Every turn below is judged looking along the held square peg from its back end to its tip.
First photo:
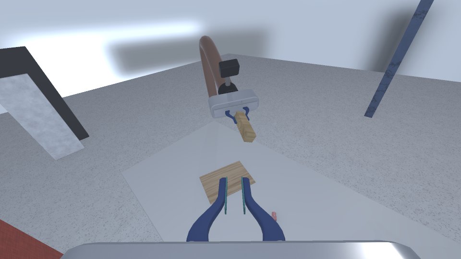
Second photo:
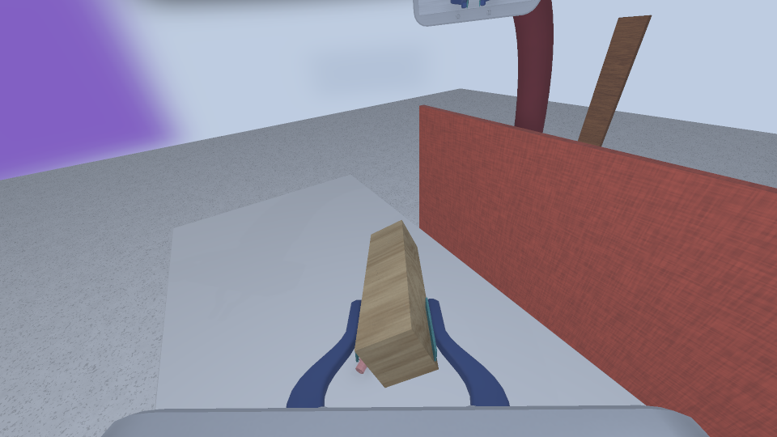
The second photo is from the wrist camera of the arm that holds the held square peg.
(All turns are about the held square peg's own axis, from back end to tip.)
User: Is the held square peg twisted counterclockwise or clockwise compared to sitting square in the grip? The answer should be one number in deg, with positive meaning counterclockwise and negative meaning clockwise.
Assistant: 27

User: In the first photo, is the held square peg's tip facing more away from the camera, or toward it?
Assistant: toward

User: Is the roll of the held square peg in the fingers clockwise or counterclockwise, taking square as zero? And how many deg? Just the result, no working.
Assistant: counterclockwise, 27°
